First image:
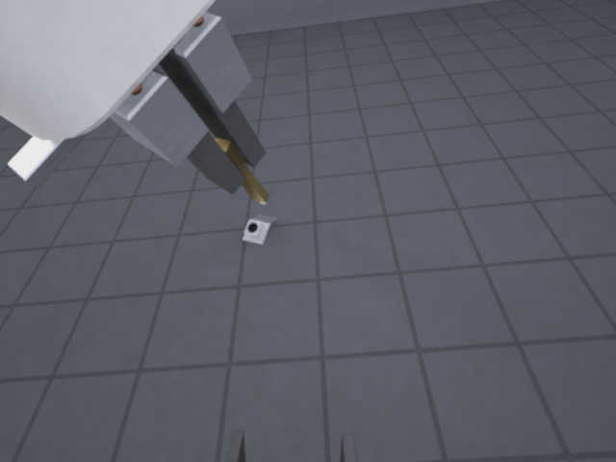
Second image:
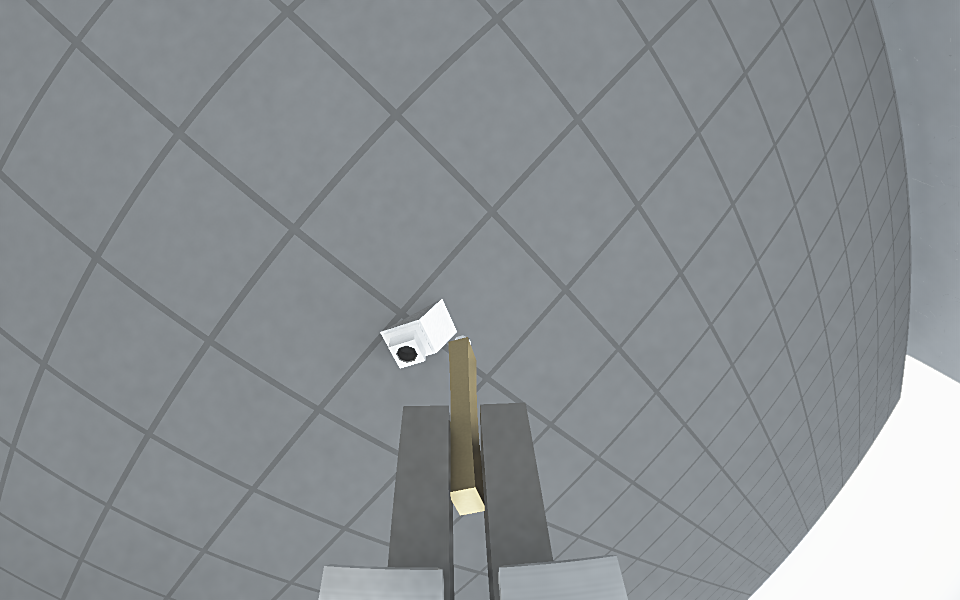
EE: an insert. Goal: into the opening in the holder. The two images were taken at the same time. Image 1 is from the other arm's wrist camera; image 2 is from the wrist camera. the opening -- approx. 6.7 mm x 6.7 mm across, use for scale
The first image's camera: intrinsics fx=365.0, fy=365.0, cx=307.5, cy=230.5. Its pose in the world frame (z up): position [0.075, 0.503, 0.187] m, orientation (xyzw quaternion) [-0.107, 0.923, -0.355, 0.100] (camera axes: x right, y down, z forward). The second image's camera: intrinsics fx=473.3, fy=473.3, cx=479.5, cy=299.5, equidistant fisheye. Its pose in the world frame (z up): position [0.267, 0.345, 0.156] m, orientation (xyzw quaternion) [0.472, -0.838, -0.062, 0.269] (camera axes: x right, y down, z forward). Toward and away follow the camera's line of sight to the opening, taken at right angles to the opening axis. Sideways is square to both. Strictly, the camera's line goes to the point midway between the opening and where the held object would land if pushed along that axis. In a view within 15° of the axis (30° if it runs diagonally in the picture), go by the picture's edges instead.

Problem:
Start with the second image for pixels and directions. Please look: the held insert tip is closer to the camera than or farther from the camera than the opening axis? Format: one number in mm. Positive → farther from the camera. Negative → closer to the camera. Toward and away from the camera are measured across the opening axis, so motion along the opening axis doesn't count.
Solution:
-7.5
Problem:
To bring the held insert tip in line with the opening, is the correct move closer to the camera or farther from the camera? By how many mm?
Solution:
7.5 mm farther
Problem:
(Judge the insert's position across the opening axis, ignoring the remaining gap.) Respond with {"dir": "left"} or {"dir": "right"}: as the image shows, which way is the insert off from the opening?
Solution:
{"dir": "right"}
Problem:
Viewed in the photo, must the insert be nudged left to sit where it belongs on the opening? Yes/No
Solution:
Yes
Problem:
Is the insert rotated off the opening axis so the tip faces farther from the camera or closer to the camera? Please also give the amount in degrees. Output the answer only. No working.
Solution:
0°
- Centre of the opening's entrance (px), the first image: (252, 227)
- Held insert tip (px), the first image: (263, 200)
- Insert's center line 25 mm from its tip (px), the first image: (250, 183)
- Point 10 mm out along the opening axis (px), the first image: (247, 222)
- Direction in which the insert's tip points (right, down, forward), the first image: [0.24, 0.37, 0.90]
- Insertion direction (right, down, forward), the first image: [0.24, 0.37, 0.90]
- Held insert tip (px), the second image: (462, 342)
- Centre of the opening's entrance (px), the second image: (406, 354)
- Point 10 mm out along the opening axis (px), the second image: (404, 371)
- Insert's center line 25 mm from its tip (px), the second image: (463, 389)
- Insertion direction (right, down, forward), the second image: [-0.05, -0.50, 0.86]
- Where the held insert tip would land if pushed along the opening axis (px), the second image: (462, 340)
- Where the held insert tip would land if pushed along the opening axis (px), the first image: (264, 201)
